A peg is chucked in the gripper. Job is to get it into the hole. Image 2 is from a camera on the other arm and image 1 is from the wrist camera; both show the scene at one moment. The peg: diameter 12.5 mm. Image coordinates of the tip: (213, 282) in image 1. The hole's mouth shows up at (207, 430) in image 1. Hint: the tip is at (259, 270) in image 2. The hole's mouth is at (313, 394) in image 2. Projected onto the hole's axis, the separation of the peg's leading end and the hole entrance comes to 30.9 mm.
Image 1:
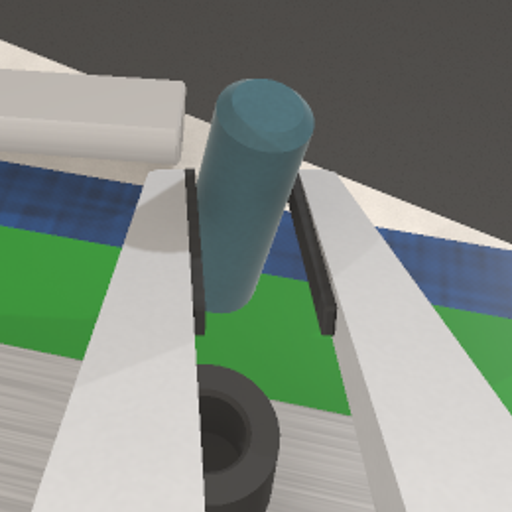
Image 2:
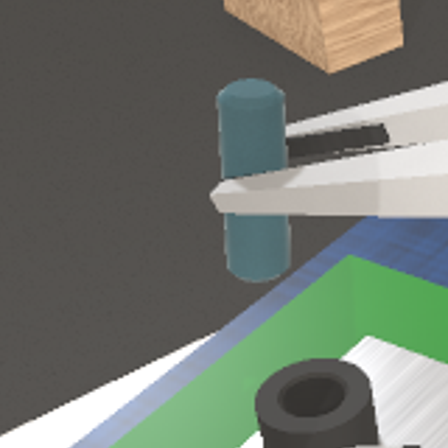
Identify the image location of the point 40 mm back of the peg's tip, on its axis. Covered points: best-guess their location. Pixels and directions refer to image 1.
(267, 107)

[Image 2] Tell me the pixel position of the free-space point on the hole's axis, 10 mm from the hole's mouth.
(306, 357)

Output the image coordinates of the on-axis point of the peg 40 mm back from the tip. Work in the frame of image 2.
(250, 90)

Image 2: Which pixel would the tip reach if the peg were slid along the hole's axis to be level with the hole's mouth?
(281, 387)

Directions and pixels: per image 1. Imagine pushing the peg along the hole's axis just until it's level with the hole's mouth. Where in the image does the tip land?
(206, 388)

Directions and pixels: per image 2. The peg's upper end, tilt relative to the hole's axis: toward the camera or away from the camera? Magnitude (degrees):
away, 4°

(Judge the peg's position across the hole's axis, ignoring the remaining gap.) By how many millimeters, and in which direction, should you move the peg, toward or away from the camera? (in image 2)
4.4 mm toward the camera

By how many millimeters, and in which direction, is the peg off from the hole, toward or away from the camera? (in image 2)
4.4 mm away from the camera

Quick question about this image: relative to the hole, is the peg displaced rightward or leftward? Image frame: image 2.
It's displaced leftward.

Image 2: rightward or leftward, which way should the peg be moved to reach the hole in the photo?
rightward

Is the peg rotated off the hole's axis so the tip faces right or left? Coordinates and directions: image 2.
left

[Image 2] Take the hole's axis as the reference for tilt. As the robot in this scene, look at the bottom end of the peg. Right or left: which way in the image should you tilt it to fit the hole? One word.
right

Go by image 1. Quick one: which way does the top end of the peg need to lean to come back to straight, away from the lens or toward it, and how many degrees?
Away from the lens, 3°
